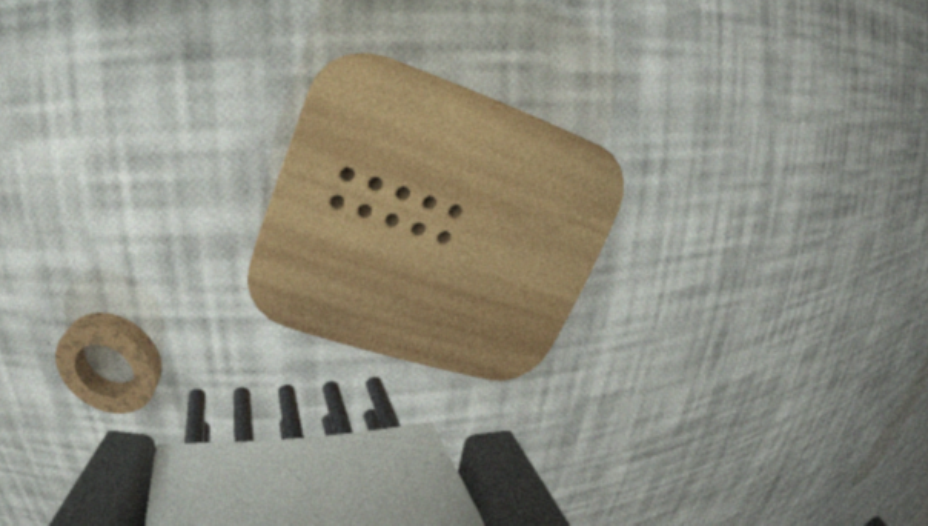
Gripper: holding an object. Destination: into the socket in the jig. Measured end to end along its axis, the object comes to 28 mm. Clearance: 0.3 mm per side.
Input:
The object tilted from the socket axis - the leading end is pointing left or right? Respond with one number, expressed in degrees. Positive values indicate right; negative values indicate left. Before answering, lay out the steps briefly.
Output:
Leading end at [286, 407]
10 mm back along its center line: [296, 468]
If it were straight, that would be at [283, 466]
The difference has a component of 12.2 px right
At about 9.78 px/mm, that's 12.2 / 9.78 = 1.2 mm
Its back end leans asin(1.2 / 10) = 7° that way, so its leading end points left
=> -7

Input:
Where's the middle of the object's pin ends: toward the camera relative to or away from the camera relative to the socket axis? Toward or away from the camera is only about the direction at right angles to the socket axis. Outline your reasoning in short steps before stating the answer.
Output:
Leading end at [286, 407], socket at [397, 207]
Gap along the axis ≈ 35.7 mm
Pushed straight in, it lands at [294, 281]
Its miss has a component of 53.7 px away from the camera
Scale that way ≈ 5.35 px/mm
Offset = 53.7 / 5.35 = 10.0 mm
=> away

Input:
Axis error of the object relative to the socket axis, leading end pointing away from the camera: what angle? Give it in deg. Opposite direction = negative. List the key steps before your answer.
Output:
Leading end at [286, 407]
10 mm back along its center line: [296, 468]
If it were straight, that would be at [283, 466]
The difference has a component of 4.0 px away from the camera
At about 6.81 px/mm, that's 4.0 / 6.81 = 0.6 mm
Its back end leans asin(0.6 / 10) = 3° that way, so its leading end points toward the camera
=> -3

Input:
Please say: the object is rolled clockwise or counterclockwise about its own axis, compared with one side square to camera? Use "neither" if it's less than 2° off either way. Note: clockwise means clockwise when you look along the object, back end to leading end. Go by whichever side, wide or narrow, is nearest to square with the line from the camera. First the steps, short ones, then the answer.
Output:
Across its leading end, its midline runs from [191, 411] to [379, 398]
Square to the camera, that would run from [193, 417] to [380, 391]
So it's rolled about 5° clockwise
=> clockwise

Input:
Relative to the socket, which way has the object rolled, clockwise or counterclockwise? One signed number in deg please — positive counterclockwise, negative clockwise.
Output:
+19
